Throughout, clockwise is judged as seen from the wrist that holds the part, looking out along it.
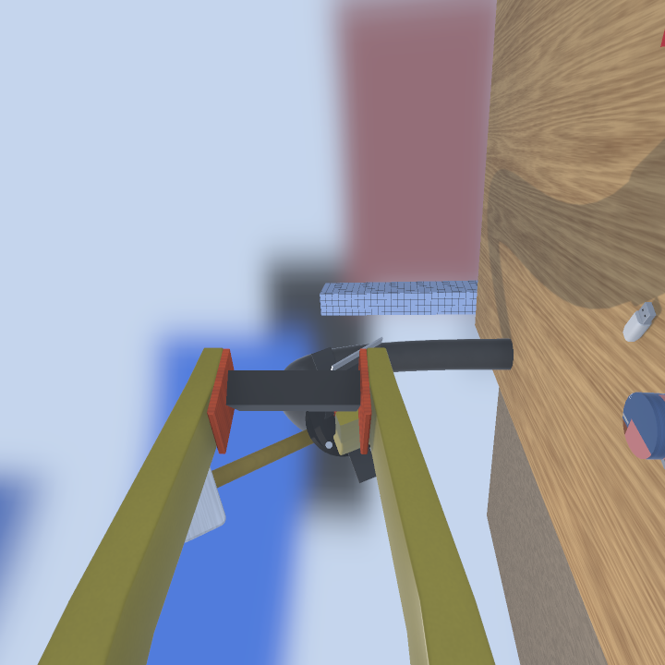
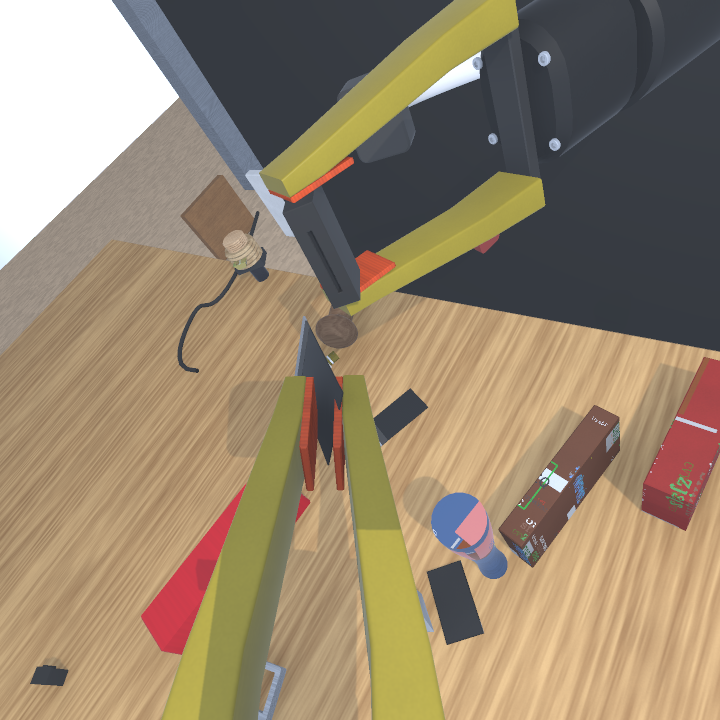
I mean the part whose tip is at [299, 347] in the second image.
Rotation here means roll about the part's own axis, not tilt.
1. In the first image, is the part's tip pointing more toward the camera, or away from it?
Toward

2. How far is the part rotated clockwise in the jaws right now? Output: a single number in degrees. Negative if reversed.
12

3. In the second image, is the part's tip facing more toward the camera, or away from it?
Away

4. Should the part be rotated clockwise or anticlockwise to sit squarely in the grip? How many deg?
12° anticlockwise
